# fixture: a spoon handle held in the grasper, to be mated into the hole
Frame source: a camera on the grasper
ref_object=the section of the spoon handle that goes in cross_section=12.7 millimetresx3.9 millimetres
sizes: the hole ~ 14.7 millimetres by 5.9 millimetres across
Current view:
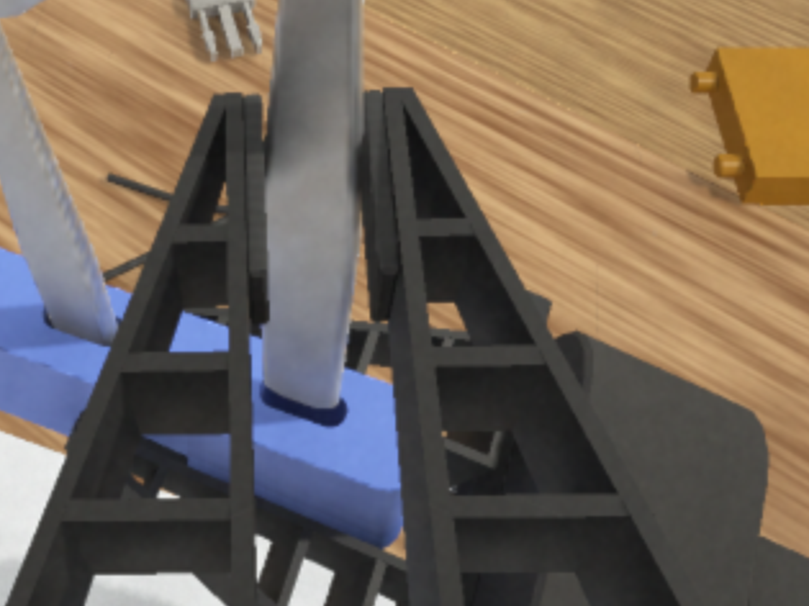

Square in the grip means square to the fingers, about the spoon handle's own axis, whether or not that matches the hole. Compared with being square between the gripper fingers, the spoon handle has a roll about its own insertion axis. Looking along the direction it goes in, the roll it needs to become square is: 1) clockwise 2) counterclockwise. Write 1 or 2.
2
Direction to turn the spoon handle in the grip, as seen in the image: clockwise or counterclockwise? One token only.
counterclockwise
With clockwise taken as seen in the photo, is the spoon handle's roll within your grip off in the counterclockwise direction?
No
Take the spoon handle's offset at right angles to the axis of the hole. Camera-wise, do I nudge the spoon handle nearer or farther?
nearer
